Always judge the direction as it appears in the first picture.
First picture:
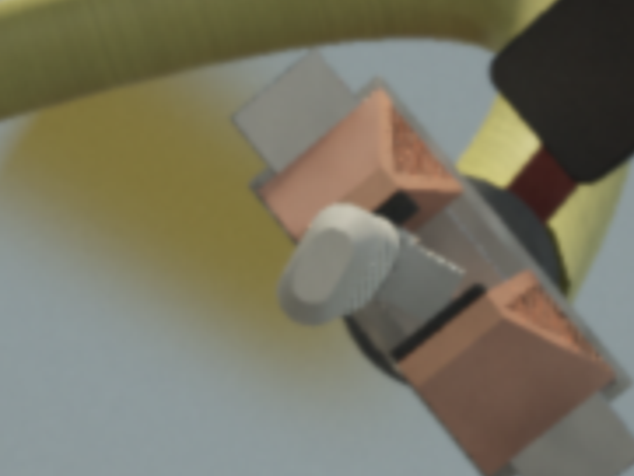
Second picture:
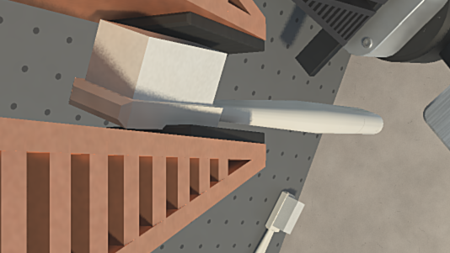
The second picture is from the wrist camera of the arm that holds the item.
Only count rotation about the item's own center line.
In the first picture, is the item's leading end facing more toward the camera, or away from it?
Toward
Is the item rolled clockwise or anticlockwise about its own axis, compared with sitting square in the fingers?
Anticlockwise
